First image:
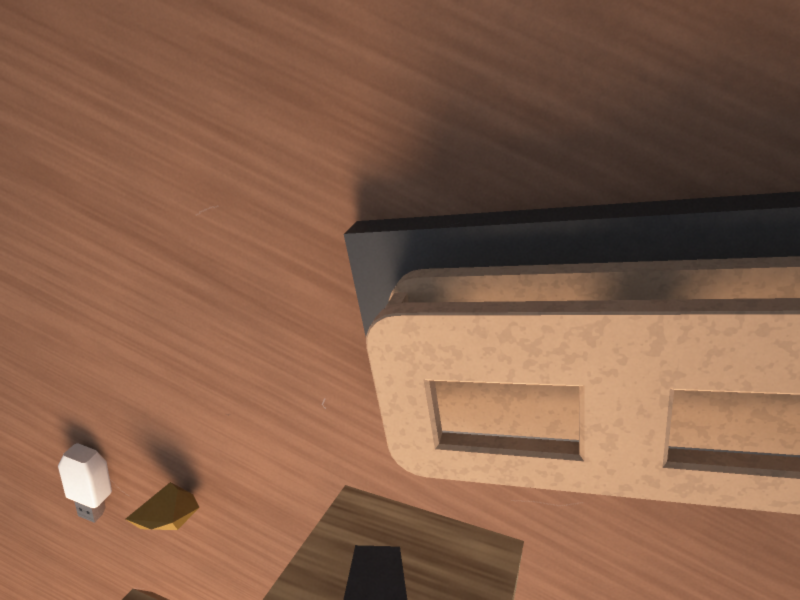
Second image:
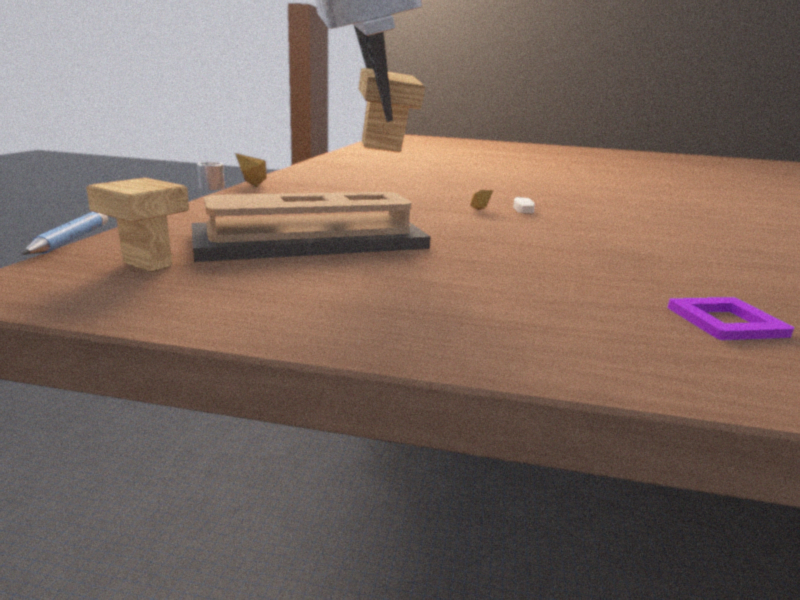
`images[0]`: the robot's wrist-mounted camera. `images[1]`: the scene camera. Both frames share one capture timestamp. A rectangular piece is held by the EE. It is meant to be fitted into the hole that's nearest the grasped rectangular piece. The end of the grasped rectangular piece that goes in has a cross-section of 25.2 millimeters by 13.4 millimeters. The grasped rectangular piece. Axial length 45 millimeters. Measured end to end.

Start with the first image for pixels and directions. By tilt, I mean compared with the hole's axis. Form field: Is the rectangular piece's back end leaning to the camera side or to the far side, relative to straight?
The back end leans 8.3° to the camera side.

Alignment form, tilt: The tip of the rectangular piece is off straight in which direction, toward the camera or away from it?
The tip is off straight by 8.3° away from the camera.

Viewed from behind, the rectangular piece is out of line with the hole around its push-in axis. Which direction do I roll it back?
Counterclockwise

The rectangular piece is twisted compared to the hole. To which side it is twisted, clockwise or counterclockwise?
Clockwise

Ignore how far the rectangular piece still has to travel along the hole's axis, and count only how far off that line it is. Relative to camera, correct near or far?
Far

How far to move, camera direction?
3.6 mm away from the camera.

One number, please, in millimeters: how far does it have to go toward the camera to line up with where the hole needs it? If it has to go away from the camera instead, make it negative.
-3.6 mm

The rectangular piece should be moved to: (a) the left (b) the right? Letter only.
b

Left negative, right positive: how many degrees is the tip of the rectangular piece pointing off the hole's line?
6.2°
